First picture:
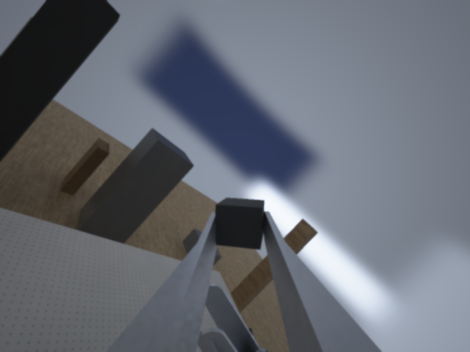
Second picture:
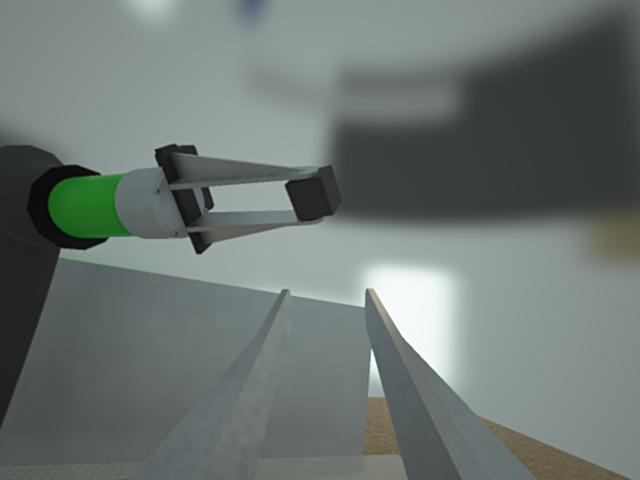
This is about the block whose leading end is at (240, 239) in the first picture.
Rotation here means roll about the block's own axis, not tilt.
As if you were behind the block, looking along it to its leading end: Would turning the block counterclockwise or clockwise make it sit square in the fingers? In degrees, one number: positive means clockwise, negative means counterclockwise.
-9.8

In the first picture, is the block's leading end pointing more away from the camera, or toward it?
away
